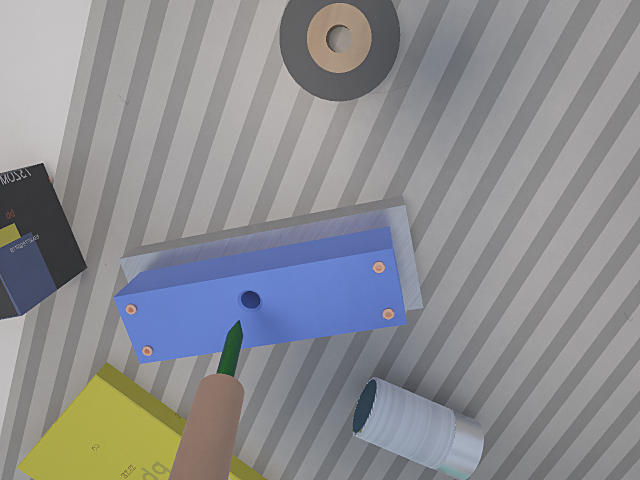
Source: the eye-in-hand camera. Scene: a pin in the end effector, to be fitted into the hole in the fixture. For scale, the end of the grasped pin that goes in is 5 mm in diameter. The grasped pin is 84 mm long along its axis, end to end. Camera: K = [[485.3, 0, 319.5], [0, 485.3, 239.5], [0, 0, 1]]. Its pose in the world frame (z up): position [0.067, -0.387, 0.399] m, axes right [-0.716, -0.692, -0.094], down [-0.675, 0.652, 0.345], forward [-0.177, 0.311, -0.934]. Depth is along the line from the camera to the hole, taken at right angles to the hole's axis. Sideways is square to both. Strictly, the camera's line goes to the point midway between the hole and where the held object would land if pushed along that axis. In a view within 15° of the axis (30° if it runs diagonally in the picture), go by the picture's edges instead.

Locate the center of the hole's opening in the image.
(249, 301)

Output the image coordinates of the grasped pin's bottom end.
(238, 321)

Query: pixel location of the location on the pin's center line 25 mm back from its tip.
(225, 374)

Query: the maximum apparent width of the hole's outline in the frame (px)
20

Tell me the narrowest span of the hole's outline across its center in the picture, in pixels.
17

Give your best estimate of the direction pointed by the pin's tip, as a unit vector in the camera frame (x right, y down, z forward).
[0.00, -0.44, 0.90]

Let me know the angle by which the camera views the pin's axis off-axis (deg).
37

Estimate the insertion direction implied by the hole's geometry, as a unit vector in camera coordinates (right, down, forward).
[0.09, -0.34, 0.93]

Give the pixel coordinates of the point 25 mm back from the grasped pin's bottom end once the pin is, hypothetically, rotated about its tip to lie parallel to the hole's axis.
(216, 366)

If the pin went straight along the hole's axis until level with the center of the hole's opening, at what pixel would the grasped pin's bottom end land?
(250, 298)

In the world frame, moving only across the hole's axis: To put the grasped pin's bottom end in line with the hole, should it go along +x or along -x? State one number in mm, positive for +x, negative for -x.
-1

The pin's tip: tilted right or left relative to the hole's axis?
Left

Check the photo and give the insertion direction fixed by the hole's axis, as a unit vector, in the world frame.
[0.00, 0.00, -1.00]

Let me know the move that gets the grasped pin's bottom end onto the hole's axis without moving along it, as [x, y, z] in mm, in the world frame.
[-0.6, 0.7, 0.0]

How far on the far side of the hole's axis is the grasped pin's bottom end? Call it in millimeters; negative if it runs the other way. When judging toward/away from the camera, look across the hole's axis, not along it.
-1

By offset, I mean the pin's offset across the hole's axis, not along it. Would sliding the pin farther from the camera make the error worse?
No

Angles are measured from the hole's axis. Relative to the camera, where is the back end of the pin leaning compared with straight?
Away from the camera

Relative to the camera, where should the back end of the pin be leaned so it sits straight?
Toward the camera
